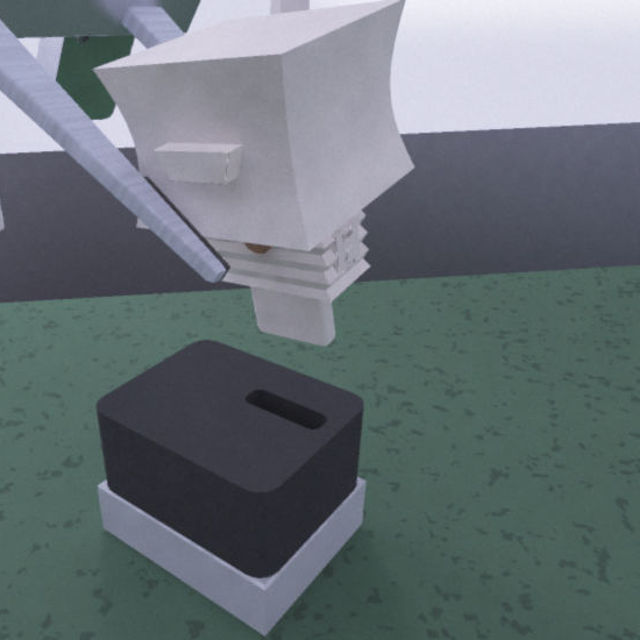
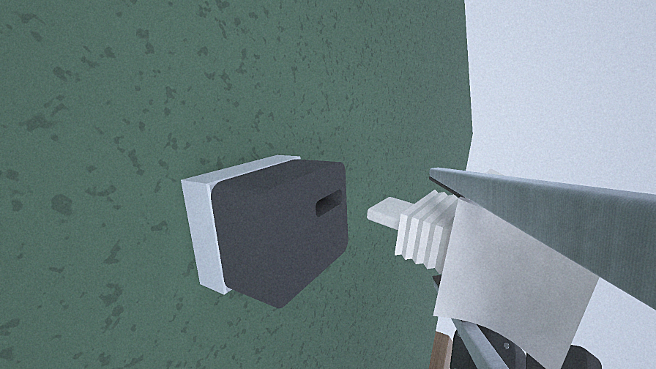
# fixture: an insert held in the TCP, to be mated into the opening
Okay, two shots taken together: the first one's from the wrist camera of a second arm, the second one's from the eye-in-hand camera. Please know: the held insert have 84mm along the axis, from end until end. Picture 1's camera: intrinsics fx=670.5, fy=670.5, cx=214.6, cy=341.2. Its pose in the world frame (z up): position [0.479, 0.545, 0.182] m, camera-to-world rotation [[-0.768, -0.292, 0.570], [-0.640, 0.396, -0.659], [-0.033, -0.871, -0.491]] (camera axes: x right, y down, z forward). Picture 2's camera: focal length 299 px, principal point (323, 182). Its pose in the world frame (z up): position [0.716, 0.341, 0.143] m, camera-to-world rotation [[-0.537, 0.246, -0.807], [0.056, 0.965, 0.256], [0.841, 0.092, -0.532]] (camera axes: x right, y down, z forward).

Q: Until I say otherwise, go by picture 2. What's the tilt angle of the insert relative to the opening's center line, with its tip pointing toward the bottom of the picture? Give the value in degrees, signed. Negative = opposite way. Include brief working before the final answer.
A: Tip at (378, 207)
50 mm back along its center line: (481, 240)
If it were straight, that would be at (485, 222)
The difference has a component of 18.5 px toward the bottom of the picture
At about 2.3 px/mm, that's 18.5 / 2.3 = 8.0 mm
Its rear end leans asin(8.0 / 50) = 9° that way, so its tip points toward the top of the picture
So: -9
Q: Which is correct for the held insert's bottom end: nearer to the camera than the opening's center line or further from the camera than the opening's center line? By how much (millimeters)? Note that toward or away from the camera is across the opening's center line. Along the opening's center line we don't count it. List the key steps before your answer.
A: Picture 2: tip at (378, 207), opening at (329, 202)
Picture 1: tip at (296, 333), opening at (285, 408)
Let g be the gap along the axis, d the offset away from picture 2's camera, and s the offset downward in picture 2
s ≈ -1.3 mm
In picture 2 it looks 26.0 mm out along the axis: 0.86 g + 0.51 d = 26.0
In picture 1 it looks 22.3 mm out along the axis: 0.82 g - 0.47 d - 0.33 s = 22.3
Solving: g = 28.4 mm, d = 3.1 mm
So: 3.1 mm further
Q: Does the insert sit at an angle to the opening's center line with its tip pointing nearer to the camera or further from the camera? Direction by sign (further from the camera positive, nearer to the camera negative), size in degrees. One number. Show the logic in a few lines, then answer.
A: If it were straight, the insert would be seen about 69° from end-on
It's seen about 66° from end-on
Its rear end leans 69 - 66 = 3° nearer to the camera, so its tip points further from the camera
So: 3
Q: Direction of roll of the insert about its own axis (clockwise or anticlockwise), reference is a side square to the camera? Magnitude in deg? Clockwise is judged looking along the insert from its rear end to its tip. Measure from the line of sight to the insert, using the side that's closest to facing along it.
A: 25° anticlockwise
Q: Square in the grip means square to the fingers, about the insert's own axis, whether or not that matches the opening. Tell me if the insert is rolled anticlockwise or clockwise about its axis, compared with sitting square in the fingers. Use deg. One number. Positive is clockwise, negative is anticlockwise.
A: 1
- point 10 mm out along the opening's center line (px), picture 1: (285, 382)
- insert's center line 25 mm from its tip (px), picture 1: (284, 258)
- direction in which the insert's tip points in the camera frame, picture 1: [0.20, 0.84, 0.51]
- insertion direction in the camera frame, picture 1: [0.03, 0.87, 0.49]
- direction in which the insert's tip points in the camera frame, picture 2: [-0.78, -0.24, 0.58]
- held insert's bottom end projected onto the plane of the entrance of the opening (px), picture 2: (332, 200)
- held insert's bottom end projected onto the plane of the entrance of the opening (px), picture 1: (293, 411)
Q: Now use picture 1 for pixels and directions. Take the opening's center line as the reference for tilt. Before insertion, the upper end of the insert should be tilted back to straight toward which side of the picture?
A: Right
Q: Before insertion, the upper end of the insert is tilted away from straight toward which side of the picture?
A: Left
